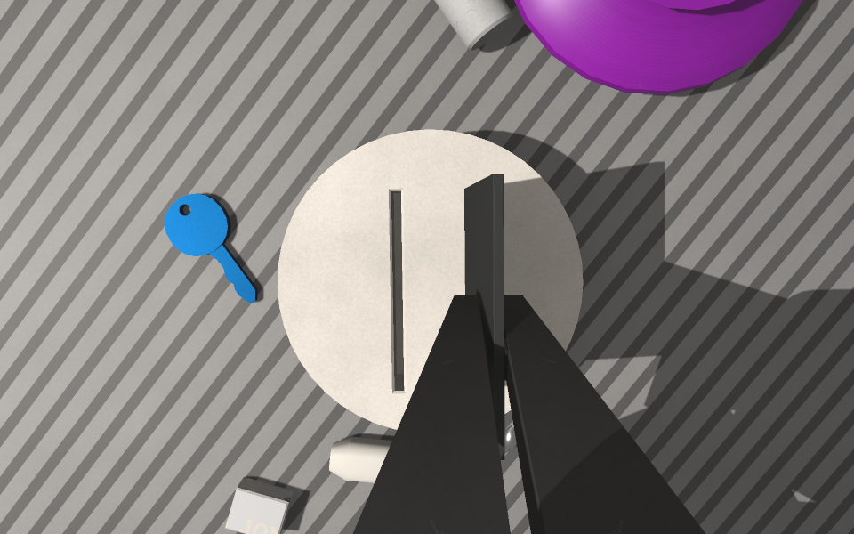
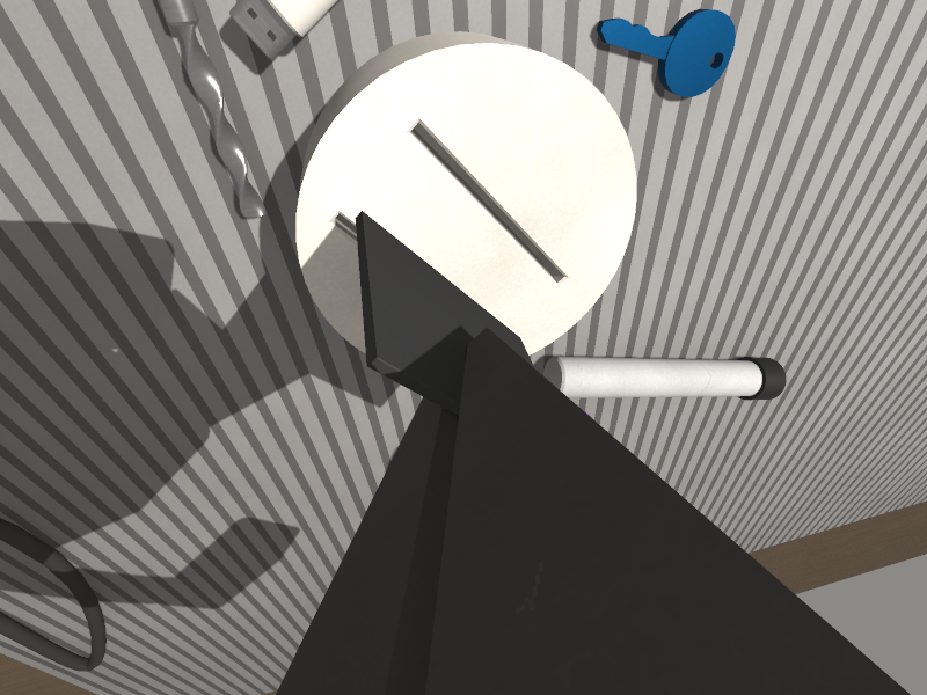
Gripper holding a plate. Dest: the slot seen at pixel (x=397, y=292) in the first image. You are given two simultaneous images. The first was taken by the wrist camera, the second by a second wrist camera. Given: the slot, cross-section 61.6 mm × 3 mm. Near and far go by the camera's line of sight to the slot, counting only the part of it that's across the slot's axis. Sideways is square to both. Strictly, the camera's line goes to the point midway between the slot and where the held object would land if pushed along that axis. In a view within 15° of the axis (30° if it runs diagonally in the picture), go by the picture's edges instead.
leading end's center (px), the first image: (468, 293)
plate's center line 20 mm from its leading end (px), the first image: (479, 302)
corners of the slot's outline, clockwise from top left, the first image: (391, 190), (401, 190), (404, 391), (394, 391)
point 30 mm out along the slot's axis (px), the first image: (393, 308)
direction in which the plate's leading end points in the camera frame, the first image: [-0.06, -0.07, 1.00]
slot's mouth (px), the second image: (499, 216)
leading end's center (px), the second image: (450, 286)
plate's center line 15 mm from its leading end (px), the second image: (462, 321)
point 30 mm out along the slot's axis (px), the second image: (539, 272)
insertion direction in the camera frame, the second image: [-0.23, -0.62, 0.75]
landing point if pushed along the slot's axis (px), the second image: (444, 271)
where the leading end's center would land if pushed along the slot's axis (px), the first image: (466, 290)
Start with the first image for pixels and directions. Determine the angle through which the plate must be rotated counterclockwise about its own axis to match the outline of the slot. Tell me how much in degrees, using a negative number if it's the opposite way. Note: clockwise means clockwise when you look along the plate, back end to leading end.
0
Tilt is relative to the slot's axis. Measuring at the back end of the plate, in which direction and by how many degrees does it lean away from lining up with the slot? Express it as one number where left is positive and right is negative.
-3°
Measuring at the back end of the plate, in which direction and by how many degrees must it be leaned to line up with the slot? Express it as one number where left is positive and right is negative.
+3°
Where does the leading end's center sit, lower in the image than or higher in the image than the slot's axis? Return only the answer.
higher
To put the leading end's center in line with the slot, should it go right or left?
left
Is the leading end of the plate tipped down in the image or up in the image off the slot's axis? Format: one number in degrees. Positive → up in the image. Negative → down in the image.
-1
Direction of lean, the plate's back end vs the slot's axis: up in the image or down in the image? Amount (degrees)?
1° up
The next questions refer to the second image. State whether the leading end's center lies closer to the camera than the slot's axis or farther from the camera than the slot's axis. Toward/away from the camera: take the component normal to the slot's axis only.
farther
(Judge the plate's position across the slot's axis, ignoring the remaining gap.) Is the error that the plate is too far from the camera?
Yes
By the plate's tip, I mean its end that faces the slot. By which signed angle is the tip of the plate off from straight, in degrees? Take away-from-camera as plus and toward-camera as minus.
-2°
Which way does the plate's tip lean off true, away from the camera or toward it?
Toward
